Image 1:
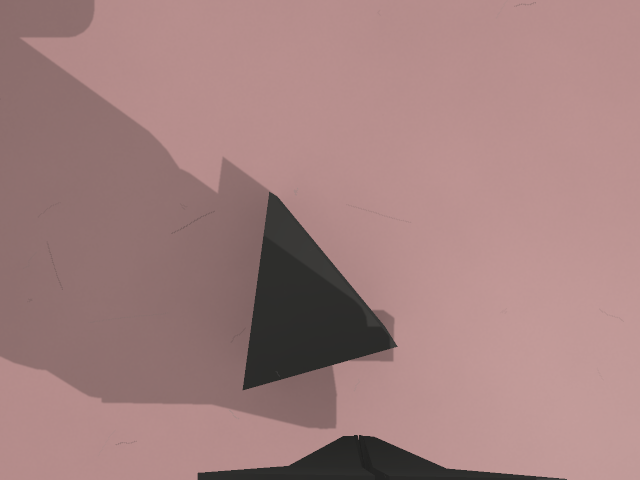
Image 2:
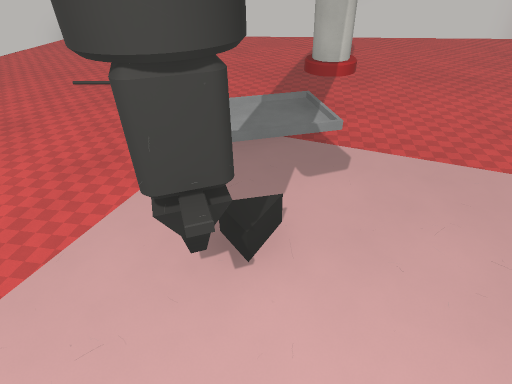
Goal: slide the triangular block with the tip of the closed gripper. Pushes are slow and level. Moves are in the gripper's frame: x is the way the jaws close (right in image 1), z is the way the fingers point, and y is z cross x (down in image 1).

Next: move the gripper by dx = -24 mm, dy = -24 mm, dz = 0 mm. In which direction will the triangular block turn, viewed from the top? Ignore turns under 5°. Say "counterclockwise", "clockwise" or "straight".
clockwise

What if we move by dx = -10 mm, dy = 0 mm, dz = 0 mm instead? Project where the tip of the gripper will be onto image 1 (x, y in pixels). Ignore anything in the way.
(317, 453)
